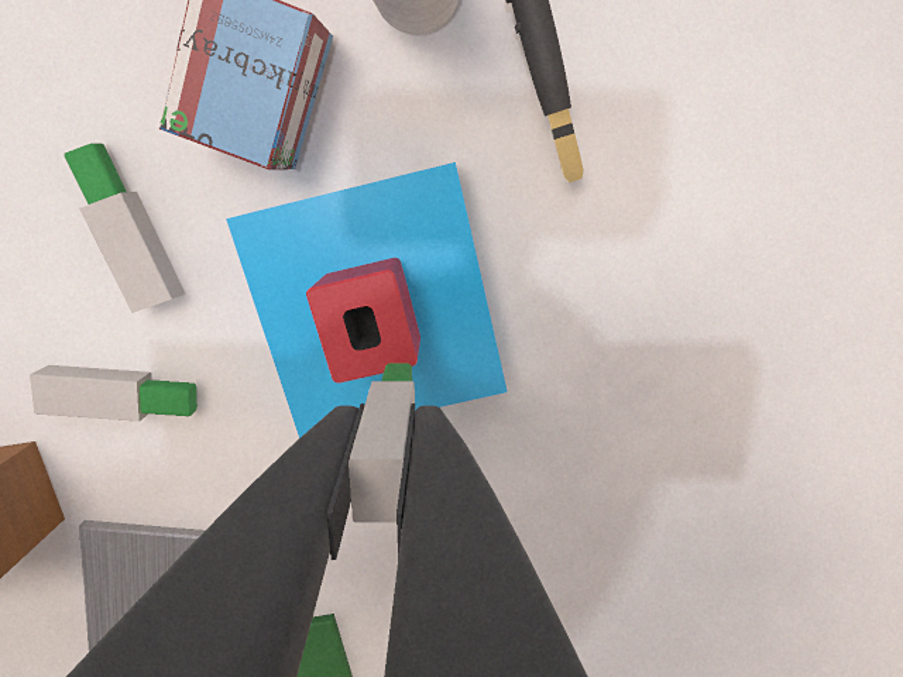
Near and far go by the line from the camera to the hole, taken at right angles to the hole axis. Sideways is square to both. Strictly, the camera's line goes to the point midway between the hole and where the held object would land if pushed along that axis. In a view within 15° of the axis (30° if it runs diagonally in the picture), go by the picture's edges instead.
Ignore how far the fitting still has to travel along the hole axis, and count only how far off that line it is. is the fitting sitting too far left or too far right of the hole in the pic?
too far right
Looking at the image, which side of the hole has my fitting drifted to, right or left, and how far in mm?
Right, 10.6 mm
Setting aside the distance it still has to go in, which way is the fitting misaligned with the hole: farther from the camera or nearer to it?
Farther
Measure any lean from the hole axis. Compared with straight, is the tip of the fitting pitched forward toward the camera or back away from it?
The tip is pitched forward toward the camera.
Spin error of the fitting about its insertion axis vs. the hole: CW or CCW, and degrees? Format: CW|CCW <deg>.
CW 13.4
